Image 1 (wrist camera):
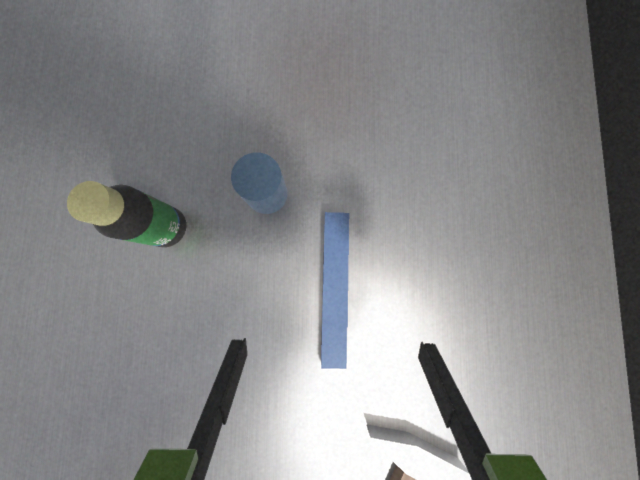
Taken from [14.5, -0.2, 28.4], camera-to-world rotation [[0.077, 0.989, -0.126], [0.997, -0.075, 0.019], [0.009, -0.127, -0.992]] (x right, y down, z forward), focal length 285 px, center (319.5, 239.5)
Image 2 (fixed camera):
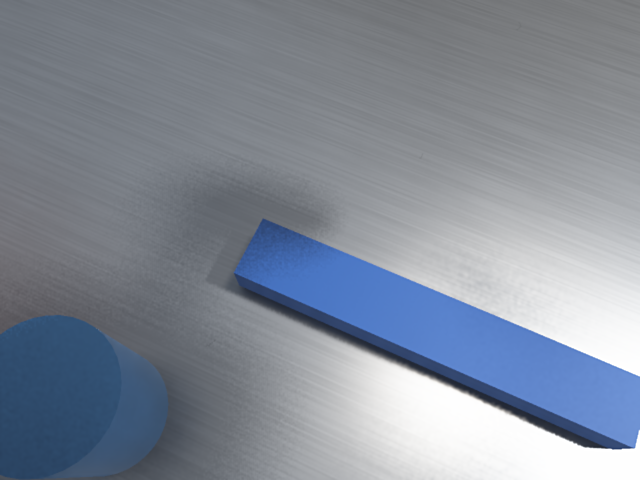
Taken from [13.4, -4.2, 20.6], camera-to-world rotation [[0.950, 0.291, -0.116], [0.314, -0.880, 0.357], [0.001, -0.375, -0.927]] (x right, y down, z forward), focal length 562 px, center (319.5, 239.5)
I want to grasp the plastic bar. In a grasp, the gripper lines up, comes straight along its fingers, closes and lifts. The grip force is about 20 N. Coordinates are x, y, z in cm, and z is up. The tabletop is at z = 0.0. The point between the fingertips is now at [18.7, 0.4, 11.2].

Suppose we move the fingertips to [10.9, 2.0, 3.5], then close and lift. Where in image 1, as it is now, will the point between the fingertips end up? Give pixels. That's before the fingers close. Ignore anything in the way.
[339, 232]

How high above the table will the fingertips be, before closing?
3.5 cm

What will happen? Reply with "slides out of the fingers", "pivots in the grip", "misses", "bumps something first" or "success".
misses
